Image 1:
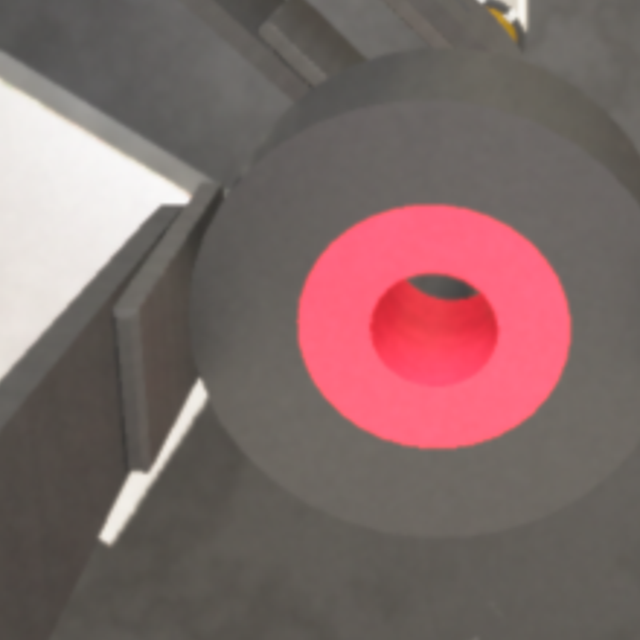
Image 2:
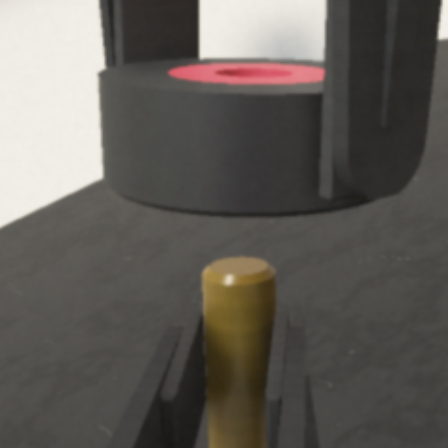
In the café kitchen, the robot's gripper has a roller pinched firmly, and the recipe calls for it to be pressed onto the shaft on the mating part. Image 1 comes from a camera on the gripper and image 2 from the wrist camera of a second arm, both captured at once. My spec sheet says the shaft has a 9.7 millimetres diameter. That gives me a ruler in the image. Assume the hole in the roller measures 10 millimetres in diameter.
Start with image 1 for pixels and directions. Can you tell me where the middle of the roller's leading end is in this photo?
[450, 249]
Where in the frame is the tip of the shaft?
[465, 172]
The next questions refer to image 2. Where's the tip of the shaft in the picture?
[238, 265]
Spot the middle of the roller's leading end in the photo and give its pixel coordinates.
[253, 177]
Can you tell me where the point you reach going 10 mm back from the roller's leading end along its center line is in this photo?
[253, 101]
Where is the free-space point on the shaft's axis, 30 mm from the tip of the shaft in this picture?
[232, 34]
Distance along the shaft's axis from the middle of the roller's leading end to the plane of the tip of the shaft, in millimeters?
12 mm
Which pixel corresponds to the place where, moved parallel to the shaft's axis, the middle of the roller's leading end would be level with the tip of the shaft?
[255, 263]
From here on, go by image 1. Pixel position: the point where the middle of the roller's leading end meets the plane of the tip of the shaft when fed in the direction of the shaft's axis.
[457, 193]
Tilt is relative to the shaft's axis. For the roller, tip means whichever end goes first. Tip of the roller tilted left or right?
Right
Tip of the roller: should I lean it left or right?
Left.
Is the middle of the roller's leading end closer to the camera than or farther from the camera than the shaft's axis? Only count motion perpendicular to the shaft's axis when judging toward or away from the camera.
Farther
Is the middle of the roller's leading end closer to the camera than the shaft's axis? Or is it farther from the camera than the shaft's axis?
Farther
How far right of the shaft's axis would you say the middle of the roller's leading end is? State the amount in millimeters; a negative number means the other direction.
-1
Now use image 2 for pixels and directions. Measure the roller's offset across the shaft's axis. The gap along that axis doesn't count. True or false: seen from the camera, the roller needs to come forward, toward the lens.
True
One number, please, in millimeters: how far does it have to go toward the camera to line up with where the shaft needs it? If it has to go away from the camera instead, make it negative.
+1 mm
